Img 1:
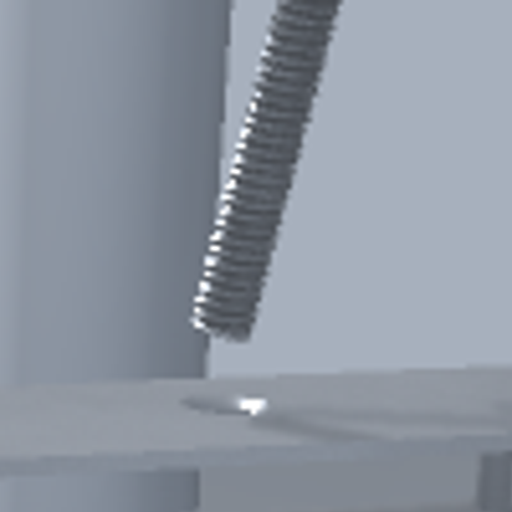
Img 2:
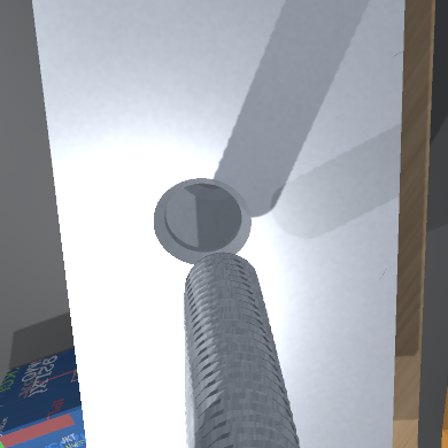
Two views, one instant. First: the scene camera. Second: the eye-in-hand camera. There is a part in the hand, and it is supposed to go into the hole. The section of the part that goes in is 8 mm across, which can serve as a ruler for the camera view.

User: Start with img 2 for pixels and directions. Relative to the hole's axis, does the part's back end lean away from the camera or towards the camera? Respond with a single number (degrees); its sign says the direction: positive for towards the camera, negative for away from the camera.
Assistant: 11
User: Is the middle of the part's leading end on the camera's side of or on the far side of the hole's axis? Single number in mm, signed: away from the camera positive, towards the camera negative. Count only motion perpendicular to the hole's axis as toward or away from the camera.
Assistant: 2.2
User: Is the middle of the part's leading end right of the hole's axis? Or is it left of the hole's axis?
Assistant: right
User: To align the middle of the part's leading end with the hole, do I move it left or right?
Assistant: left
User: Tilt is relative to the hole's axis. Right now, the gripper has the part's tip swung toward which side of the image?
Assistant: Left
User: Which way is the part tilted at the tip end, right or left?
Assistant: Left
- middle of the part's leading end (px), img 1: (220, 331)
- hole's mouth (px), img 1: (225, 405)
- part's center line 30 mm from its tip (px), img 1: (288, 77)
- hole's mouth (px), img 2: (202, 222)
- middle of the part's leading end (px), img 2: (221, 286)
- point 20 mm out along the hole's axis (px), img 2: (183, 324)
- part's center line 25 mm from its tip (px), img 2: (237, 411)
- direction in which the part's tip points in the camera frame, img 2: [-0.18, -0.16, 0.97]
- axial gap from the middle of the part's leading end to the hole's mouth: 9.3 mm
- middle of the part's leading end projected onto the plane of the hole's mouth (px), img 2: (226, 242)
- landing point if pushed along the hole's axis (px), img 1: (215, 410)
